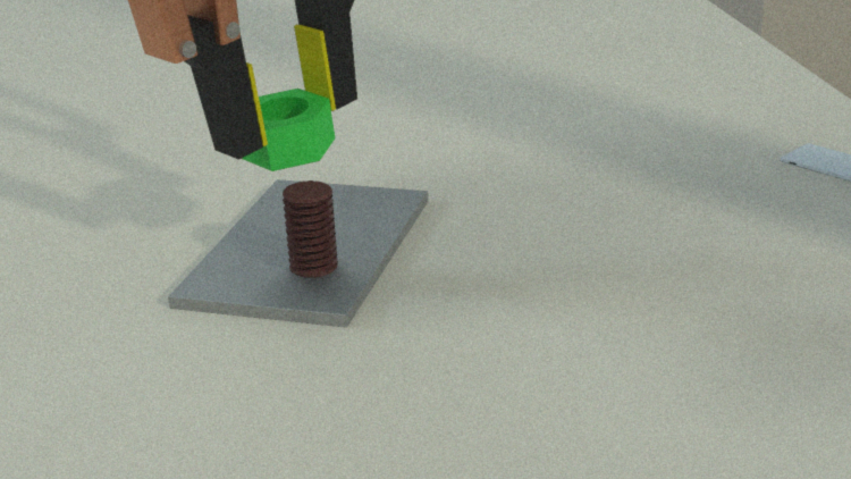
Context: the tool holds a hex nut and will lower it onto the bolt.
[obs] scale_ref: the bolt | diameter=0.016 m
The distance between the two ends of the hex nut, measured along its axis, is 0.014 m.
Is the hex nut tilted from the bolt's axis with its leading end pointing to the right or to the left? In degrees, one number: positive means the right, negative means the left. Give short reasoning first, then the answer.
Leading end at (288, 149)
10 mm back along its center line: (283, 119)
If it were straight, that would be at (285, 118)
The difference has a component of 2.7 px to the left
At about 3.32 px/mm, that's 2.7 / 3.32 = 0.8 mm
Its rear end leans asin(0.8 / 10) = 5° that way, so its leading end points to the right
=> 5
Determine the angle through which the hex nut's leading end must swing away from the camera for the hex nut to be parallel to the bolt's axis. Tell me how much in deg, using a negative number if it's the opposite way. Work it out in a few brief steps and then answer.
If it were straight, the hex nut would be seen about 69° from end-on
It's seen about 65° from end-on
Its rear end leans 69 - 65 = 4° nearer to the camera, so its leading end points further from the camera
=> -4
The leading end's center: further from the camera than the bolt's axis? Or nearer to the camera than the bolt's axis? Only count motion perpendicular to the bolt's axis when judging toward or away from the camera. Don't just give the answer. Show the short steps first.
Leading end at (288, 149), bolt at (307, 189)
Gap along the axis ≈ 11.7 mm
Pushed straight on, it lands at (292, 184)
Its miss has a component of 6.7 px further from the camera
Scale that way ≈ 1.27 px/mm
Offset = 6.7 / 1.27 = 5.3 mm
=> Further
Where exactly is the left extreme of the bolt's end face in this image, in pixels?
(283, 191)
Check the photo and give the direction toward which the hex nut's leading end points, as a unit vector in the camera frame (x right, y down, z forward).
[0.12, 0.83, 0.55]
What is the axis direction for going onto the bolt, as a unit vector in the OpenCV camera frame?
[0.04, 0.87, 0.49]
